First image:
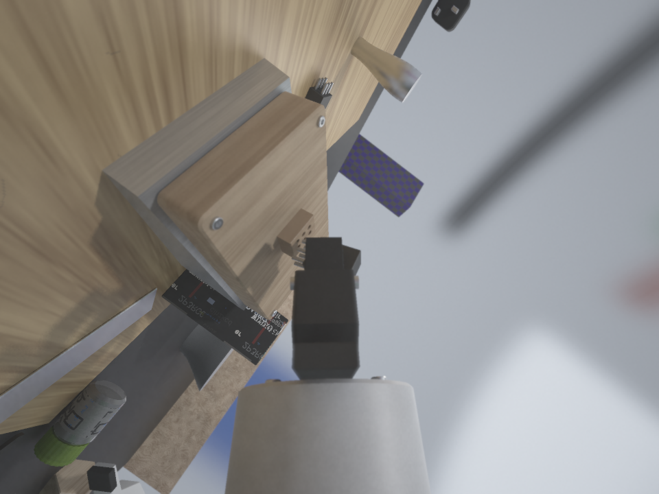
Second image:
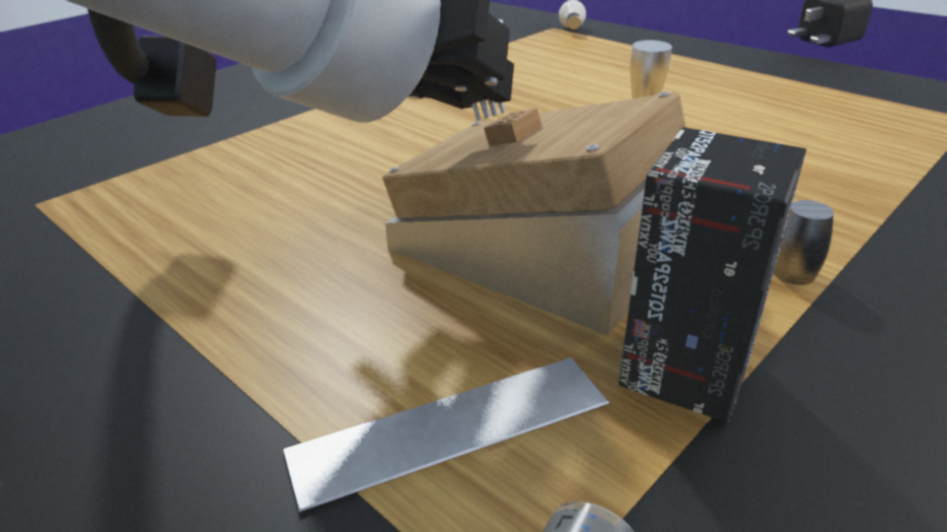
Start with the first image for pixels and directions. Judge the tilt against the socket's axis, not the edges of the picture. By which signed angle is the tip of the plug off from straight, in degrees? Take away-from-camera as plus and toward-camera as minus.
+3°
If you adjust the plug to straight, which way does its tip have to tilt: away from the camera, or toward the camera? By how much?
Toward the camera, 3 degrees
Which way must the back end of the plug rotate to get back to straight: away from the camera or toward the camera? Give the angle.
Away from the camera, 3°
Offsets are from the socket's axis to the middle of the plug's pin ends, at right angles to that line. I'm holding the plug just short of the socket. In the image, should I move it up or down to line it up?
up
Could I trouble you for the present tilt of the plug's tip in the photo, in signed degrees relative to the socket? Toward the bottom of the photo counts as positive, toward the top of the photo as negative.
+10°
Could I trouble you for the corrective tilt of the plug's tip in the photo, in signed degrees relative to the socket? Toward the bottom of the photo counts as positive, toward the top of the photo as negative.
-10°
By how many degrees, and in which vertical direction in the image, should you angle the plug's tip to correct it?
10° up
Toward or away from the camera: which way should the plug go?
Away from the camera
